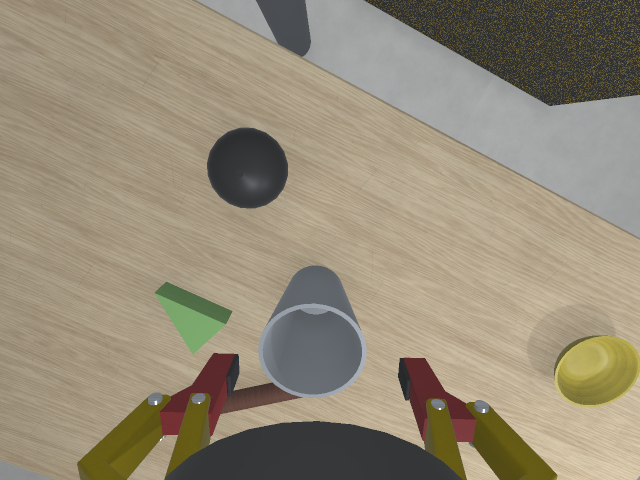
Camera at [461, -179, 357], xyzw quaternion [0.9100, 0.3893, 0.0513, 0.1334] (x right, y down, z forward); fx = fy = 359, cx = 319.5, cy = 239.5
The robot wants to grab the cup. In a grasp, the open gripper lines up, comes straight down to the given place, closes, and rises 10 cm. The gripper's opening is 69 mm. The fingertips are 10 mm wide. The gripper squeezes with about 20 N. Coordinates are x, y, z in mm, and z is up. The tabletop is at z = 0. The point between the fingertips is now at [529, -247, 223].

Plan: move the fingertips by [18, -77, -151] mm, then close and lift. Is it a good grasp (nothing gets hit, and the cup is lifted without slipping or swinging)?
Yes
